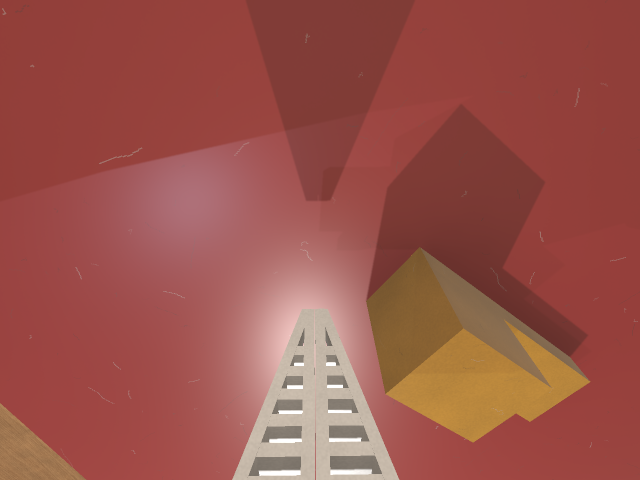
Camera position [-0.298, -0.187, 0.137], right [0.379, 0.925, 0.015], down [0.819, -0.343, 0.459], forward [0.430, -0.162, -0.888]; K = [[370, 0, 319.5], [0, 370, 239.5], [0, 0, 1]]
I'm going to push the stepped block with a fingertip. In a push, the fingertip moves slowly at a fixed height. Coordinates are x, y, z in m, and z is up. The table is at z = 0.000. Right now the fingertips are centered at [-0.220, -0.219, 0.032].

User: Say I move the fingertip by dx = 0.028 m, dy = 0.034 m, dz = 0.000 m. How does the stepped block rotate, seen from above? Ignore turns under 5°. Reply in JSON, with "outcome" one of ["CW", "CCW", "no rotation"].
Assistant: {"outcome": "no rotation"}

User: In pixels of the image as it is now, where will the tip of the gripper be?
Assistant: [426, 339]

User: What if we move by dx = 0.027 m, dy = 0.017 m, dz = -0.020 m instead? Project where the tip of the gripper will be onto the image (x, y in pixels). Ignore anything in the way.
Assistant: [374, 317]

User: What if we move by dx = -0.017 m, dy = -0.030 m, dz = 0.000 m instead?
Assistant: [215, 305]

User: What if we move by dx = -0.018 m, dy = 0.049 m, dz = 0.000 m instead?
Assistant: [437, 223]
